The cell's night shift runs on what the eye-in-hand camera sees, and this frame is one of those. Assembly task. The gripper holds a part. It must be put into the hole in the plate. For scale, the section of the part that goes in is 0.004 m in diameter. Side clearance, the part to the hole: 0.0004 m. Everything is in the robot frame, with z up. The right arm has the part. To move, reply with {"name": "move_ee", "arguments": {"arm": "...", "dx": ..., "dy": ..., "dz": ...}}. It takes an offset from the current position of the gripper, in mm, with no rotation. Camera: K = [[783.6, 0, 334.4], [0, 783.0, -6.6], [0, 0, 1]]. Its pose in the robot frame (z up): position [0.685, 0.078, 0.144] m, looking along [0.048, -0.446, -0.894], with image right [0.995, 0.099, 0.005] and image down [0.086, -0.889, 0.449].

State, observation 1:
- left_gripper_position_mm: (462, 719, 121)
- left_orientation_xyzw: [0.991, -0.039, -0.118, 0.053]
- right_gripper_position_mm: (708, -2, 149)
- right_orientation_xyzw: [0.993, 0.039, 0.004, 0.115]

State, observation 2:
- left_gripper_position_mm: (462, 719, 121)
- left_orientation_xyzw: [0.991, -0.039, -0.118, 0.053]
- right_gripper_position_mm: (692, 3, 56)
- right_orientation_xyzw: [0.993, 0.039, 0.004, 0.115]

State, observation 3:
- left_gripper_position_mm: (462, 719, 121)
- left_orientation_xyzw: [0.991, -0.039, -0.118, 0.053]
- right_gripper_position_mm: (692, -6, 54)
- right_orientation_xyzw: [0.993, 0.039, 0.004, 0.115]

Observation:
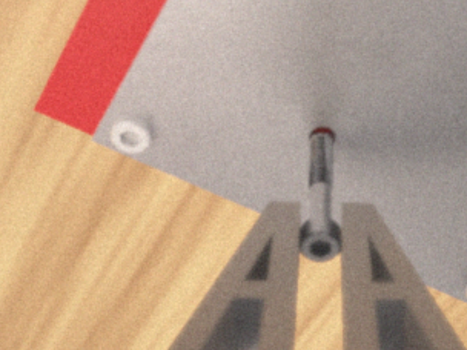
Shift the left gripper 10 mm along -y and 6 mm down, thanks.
{"name": "move_ee", "arguments": {"arm": "left", "dx": 0, "dy": -10, "dz": -6}}

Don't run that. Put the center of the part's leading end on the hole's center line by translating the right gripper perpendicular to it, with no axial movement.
{"name": "move_ee", "arguments": {"arm": "right", "dx": 0, "dy": 0, "dz": 0}}
